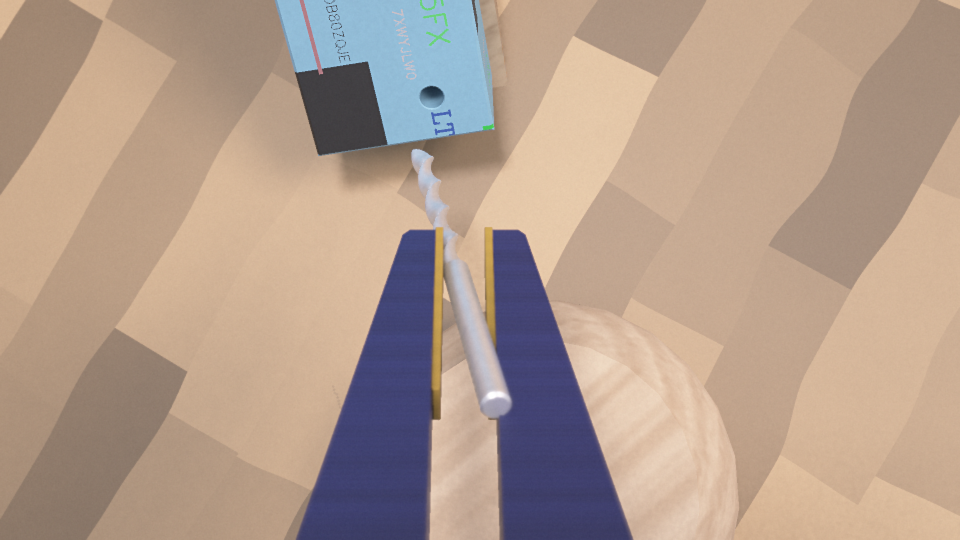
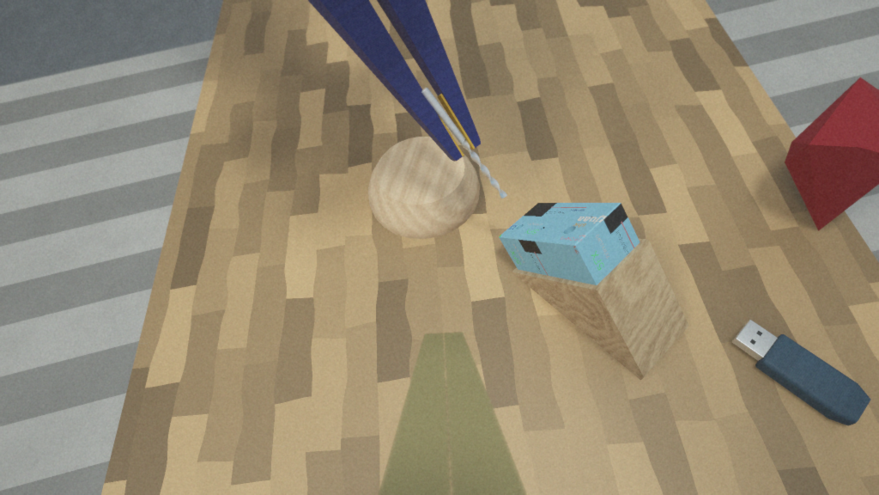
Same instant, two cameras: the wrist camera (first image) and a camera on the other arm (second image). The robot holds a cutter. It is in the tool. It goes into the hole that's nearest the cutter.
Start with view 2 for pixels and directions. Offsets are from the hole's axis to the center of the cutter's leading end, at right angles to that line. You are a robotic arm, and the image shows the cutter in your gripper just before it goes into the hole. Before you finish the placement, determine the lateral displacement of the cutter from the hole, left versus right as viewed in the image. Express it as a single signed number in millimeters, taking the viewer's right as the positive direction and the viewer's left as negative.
+1 mm
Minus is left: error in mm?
1 mm
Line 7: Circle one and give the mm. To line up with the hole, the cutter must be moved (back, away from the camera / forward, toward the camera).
Forward, toward the camera, 1 mm
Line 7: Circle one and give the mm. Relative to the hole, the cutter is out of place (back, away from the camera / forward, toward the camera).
Back, away from the camera, 1 mm
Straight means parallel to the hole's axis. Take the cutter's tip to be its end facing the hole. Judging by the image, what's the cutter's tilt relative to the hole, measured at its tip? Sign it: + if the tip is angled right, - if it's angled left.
6°
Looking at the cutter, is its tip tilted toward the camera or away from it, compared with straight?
away
